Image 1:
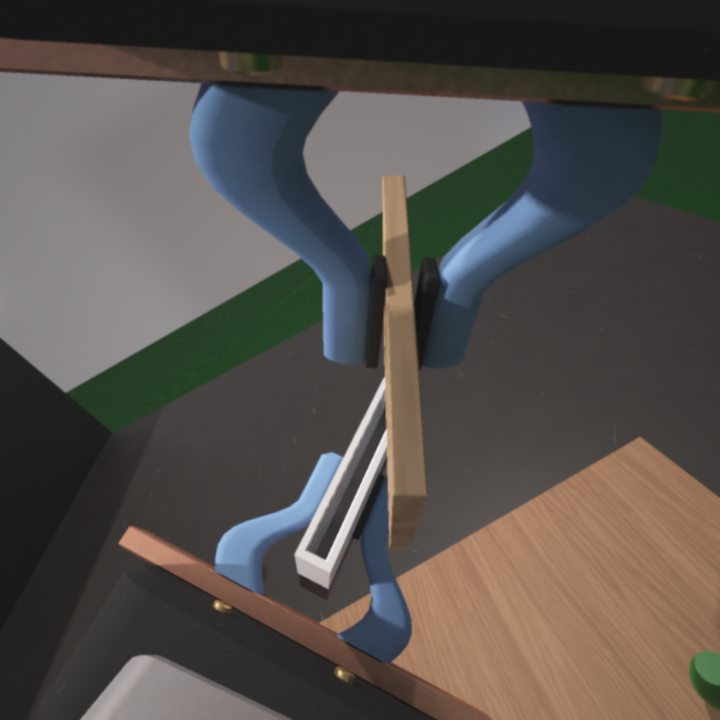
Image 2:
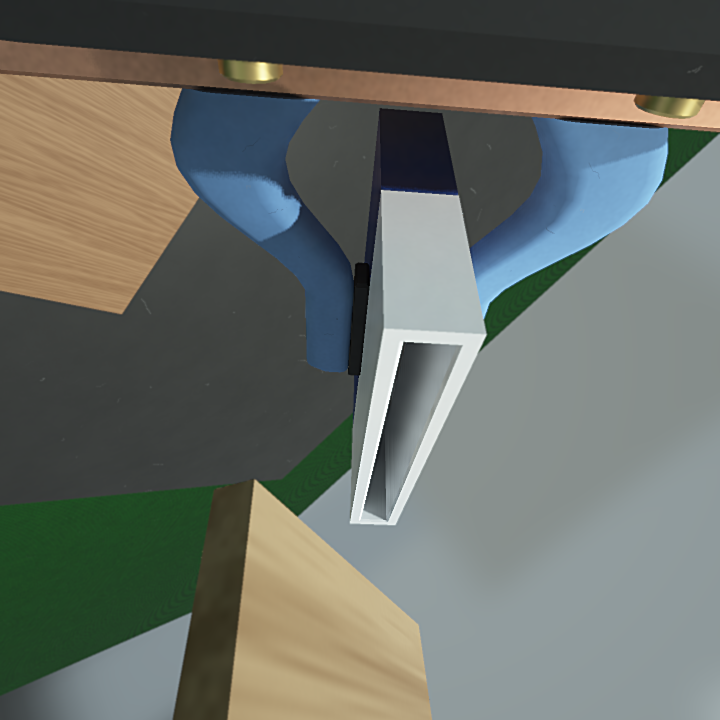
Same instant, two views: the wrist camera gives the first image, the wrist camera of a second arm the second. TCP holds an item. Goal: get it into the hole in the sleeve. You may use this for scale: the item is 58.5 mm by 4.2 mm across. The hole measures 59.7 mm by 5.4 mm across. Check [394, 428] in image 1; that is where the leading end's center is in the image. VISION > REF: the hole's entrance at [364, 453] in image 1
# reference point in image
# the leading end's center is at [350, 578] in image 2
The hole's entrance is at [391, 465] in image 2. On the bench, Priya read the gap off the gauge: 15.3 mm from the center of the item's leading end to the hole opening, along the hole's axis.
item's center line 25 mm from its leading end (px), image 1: [396, 383]
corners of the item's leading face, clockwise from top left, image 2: [214, 487], [254, 477], [418, 623], [396, 627]
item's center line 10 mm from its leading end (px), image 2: [354, 666]
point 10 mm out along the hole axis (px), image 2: [393, 533]
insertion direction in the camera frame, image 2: [0.02, -0.81, 0.59]
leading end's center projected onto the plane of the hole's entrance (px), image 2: [353, 470]
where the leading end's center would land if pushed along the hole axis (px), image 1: [387, 453]

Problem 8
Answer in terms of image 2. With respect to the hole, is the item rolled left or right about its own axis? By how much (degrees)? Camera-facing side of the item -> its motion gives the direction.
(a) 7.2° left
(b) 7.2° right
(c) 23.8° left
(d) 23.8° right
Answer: c

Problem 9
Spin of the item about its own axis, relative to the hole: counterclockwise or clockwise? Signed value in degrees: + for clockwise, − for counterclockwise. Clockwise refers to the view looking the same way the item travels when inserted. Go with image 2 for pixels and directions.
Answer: -23.8

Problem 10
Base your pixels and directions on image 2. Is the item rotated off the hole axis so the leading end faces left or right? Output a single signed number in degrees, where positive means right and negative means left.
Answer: -5.0

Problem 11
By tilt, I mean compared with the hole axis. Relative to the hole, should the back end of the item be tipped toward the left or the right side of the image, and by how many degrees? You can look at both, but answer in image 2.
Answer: Toward the left side, 5.0 degrees

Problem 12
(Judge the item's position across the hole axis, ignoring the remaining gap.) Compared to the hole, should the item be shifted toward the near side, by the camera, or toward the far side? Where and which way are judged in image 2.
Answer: Toward the near side, 2.2 mm.

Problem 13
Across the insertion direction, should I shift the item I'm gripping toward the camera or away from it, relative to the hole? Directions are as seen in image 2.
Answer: I should shift it toward the camera.

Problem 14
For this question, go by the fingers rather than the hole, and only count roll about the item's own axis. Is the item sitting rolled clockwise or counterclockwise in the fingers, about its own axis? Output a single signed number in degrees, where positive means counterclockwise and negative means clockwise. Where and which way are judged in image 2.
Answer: 0.7

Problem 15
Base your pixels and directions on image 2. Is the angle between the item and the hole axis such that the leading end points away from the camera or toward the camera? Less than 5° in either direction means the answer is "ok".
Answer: away
